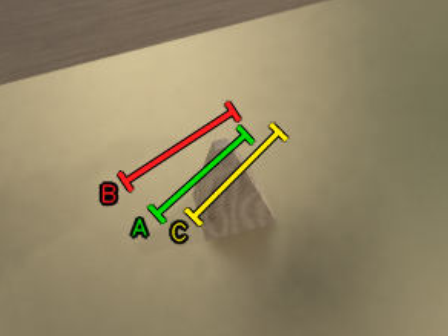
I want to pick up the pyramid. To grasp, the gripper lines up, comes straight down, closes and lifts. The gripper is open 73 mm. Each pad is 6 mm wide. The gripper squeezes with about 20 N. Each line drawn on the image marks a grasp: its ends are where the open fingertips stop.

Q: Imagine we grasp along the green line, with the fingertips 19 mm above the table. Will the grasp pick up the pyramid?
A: No
